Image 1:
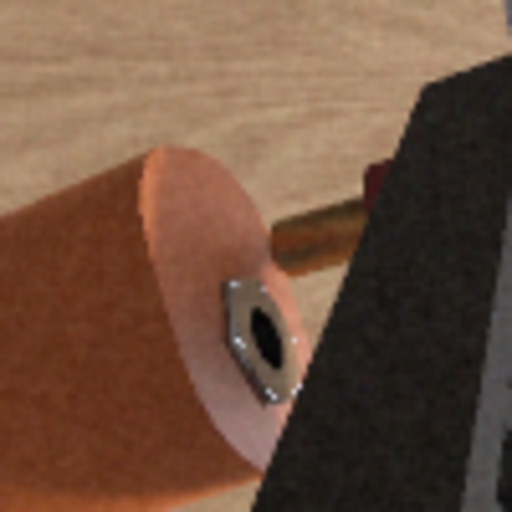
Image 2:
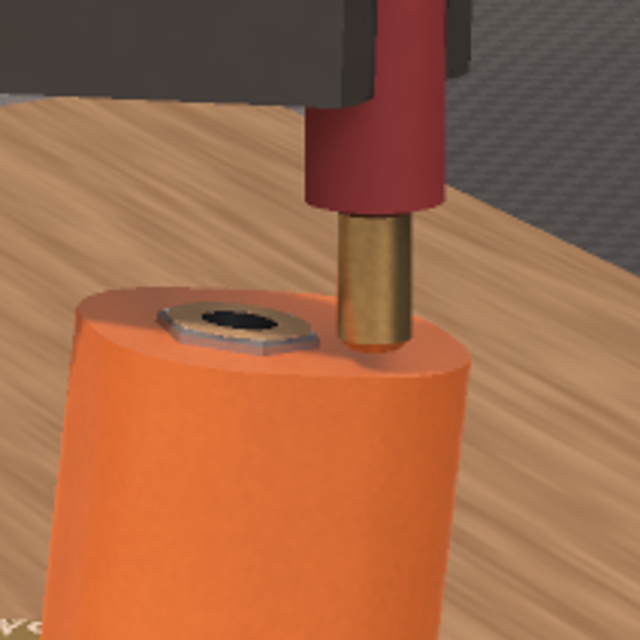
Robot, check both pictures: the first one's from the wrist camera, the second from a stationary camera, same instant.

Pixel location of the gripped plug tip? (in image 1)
(278, 251)

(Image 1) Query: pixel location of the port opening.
(266, 338)

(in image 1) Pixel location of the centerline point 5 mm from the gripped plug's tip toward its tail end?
(327, 237)

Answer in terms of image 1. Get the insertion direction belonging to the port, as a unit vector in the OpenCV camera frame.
[-0.91, 0.37, 0.18]

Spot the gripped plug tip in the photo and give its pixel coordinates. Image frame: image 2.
(374, 347)

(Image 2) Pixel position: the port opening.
(239, 320)

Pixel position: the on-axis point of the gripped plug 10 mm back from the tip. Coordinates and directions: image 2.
(374, 213)

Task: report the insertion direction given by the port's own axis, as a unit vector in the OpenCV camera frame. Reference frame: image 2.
[-0.11, 0.99, 0.10]

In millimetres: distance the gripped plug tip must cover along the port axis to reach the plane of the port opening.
0 mm

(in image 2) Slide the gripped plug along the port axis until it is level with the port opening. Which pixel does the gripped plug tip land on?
(374, 351)

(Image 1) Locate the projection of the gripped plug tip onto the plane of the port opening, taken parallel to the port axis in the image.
(274, 252)

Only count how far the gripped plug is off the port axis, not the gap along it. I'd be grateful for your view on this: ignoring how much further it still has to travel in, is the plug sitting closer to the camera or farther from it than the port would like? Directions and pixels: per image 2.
closer

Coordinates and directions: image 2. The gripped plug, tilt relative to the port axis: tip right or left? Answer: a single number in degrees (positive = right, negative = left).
6

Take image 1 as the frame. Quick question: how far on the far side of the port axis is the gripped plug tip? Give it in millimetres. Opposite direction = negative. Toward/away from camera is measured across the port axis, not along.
9

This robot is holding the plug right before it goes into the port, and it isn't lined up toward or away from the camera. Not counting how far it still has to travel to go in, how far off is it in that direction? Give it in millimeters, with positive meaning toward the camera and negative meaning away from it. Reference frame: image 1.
-9 mm
